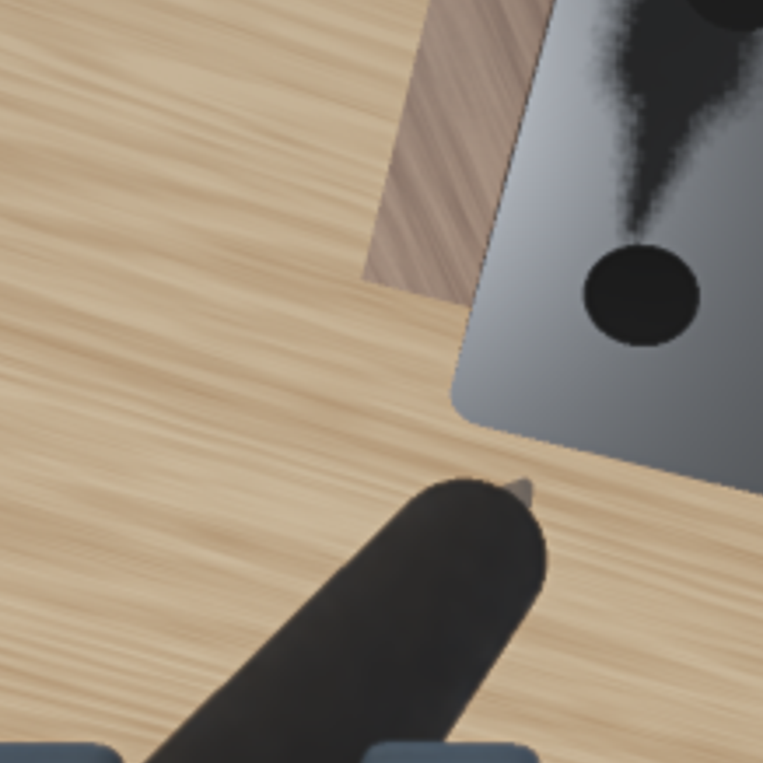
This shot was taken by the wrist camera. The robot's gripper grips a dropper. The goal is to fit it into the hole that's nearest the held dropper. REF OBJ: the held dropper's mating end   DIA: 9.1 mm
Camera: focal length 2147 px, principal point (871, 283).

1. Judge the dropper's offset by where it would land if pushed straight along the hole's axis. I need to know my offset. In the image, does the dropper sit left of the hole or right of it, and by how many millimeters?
Left of it, 8.8 mm

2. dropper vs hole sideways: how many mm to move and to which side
8.8 mm, right

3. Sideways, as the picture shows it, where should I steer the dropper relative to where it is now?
Further right

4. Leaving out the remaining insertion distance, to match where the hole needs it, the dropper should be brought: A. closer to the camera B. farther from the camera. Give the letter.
A

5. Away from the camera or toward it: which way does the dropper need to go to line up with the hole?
toward

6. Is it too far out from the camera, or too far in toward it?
Too far out from the camera, 5.6 mm.

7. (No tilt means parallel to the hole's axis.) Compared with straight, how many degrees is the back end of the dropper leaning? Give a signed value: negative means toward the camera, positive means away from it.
-19°

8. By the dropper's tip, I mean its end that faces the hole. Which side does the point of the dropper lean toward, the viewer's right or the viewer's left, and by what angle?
The viewer's right, 8°

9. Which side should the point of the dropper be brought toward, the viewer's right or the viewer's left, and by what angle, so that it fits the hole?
The viewer's left, 8°
